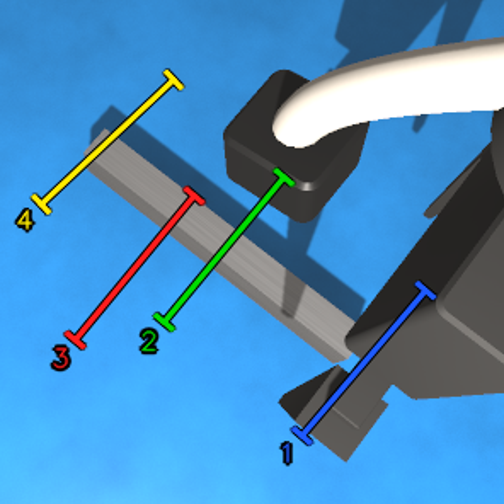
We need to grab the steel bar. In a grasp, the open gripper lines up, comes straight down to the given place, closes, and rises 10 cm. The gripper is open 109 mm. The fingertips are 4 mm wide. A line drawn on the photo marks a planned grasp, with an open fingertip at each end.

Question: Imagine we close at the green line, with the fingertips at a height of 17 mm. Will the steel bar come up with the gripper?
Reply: Yes.
